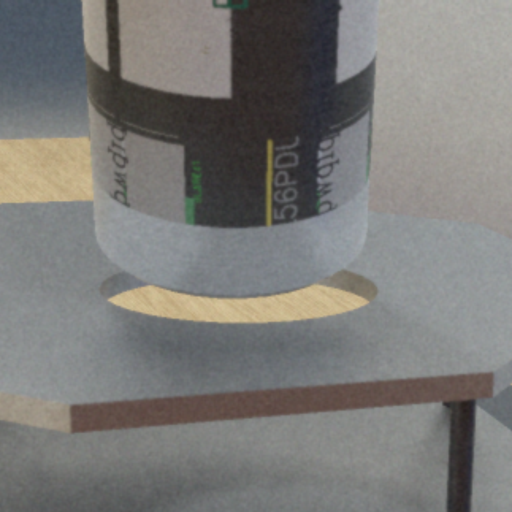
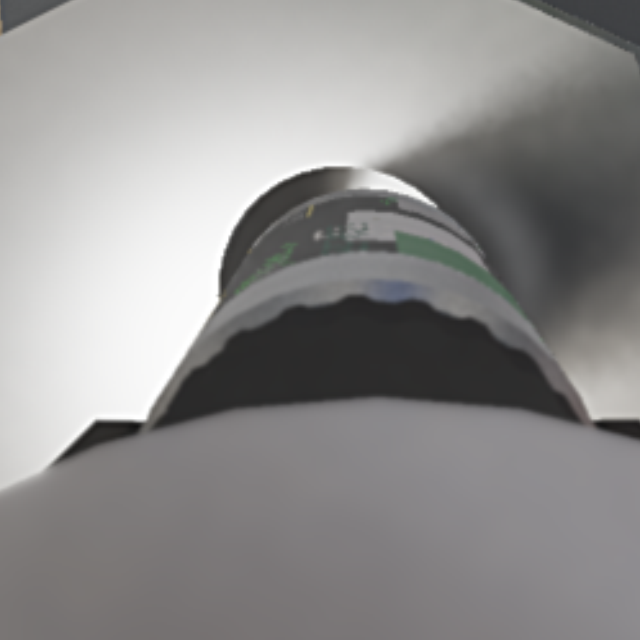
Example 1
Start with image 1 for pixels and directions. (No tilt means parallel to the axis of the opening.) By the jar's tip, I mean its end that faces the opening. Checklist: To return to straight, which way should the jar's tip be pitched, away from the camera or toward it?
The tip should be pitched 17° toward the camera.
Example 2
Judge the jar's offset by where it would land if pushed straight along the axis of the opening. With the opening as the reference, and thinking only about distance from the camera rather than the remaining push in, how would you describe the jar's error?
Closer to the camera than the target
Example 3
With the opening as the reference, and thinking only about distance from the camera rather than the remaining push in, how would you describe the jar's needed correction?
Further from the camera
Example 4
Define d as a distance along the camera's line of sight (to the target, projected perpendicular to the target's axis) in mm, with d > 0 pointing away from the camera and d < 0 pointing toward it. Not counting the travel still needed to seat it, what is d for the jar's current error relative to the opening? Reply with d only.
-9
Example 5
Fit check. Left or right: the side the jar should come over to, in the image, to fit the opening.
Right
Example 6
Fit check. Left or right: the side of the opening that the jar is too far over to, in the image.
Left
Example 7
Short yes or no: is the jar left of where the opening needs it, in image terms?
Yes
